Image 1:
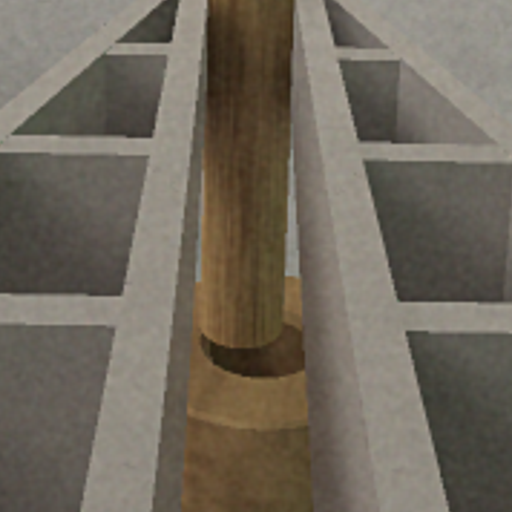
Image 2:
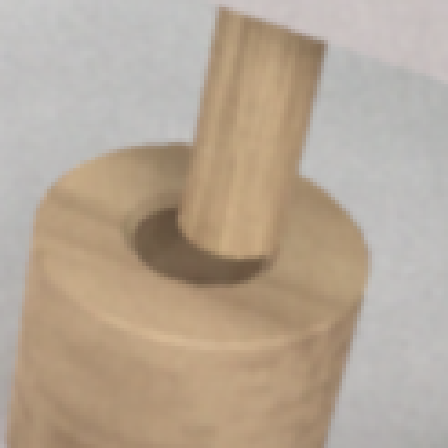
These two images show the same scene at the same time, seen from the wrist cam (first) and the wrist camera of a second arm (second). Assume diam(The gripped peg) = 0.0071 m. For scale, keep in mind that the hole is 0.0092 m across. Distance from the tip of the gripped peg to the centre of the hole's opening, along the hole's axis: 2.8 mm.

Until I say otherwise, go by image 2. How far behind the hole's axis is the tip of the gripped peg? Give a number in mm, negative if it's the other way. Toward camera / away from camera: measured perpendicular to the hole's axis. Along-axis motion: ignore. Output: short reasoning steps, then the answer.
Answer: Image 2: tip at (231, 225), hole at (201, 237)
Image 1: tip at (241, 324), hole at (262, 340)
Let g be the gap along the axis, d the offset away from image 2's camera, and s the offset to the right in image 2
s ≈ 1.8 mm
In image 2 it looks 1.1 mm out along the axis: 0.8 g + 0.6 d = 1.1
In image 1 it looks -1.8 mm across the axis (right is positive): 1.0 d = -1.8
Solving: g = 2.7 mm, d = -1.8 mm
So: -1.8
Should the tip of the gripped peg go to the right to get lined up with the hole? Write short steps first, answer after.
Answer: Tip at (231, 225), hole at (201, 237)
Gap along the axis ≈ 2.8 mm
Pushed straight in, it lands at (225, 257)
Its miss has a component of 27.5 px to the right
Scale that way ≈ 14.94 px/mm
Offset = 27.5 / 14.94 = 1.8 mm
So: No
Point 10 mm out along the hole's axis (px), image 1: (265, 237)
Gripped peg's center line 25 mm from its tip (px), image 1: (249, 48)
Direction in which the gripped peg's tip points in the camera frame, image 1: [-0.03, 0.96, 0.28]
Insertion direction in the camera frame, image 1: [-0.03, 0.96, 0.28]
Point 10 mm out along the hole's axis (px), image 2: (224, 116)
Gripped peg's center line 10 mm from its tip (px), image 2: (257, 101)
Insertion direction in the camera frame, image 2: [-0.01, 0.74, 0.67]
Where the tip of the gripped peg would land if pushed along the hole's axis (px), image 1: (240, 352)
